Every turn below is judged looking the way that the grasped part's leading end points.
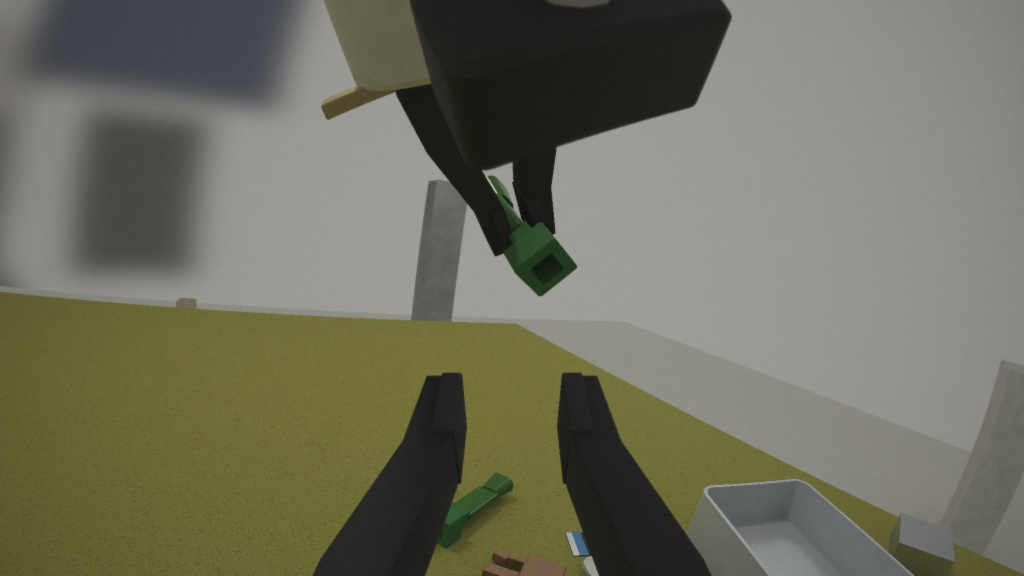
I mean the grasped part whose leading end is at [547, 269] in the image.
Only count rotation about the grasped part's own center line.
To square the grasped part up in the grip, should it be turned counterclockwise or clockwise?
Counterclockwise
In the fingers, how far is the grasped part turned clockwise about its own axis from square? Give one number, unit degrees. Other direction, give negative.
+22.1
